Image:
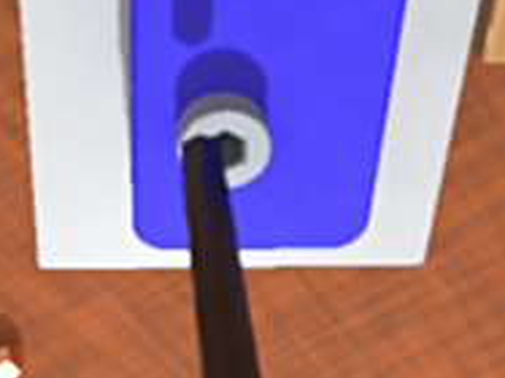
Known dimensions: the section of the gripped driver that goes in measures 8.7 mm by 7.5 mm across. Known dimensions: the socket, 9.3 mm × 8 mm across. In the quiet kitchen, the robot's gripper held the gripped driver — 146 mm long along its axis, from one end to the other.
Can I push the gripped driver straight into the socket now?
No. Swing the gripped driver's tail end 6 degrees toward the viewer, pivoting on its leading end. Move the gripped driver 5 mm to the right and 5 mm away from the viewer. Then push it straight in.
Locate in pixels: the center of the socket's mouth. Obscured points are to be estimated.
(224,151)
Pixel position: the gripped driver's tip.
(199,149)
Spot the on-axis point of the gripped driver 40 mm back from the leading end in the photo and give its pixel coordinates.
(221,307)
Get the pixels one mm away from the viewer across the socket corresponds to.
4.2
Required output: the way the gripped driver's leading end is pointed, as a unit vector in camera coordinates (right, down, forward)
[-0.03, -0.60, 0.80]
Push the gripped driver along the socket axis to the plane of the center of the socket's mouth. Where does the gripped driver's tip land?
(197,133)
